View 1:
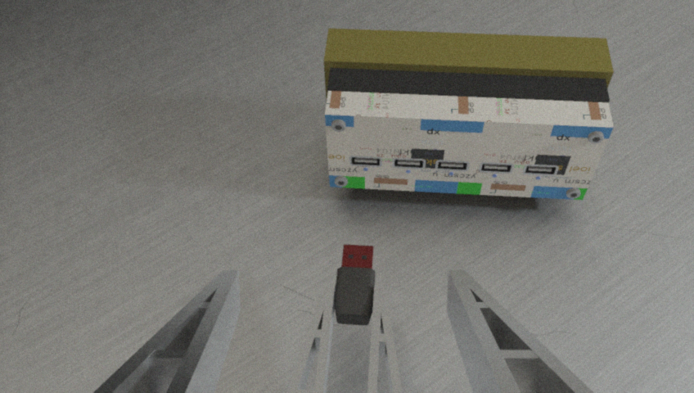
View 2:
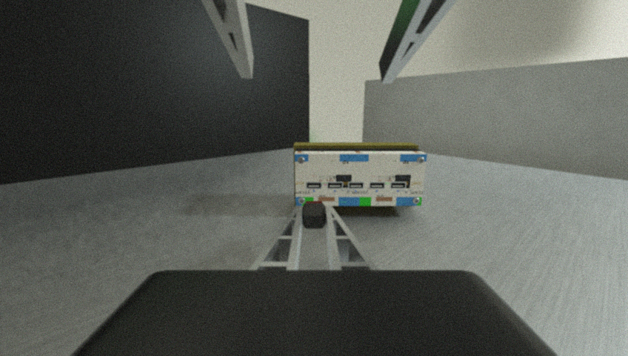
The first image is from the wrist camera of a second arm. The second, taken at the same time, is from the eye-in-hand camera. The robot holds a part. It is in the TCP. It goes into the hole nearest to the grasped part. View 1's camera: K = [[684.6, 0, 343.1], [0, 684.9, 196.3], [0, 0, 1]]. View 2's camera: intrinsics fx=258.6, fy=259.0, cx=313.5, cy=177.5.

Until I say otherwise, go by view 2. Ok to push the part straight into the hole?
Yes. It's lined up and straight, so guide it straight in.
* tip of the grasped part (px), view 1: x=358, y=247
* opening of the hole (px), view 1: x=365, y=161
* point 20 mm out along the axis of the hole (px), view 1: x=362, y=197
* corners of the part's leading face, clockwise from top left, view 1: x=343, y=243, x=373, y=245, x=373, y=251, x=343, y=249
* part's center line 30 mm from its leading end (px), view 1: x=352, y=315
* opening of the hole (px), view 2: x=313, y=185
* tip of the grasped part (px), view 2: x=314, y=203
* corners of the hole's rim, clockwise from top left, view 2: x=306, y=182, x=320, y=182, x=320, y=188, x=307, y=188
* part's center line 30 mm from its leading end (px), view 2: x=314, y=221
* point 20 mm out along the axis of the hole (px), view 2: x=313, y=192
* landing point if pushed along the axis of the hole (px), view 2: x=314, y=185
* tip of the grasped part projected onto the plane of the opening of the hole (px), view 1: x=366, y=161
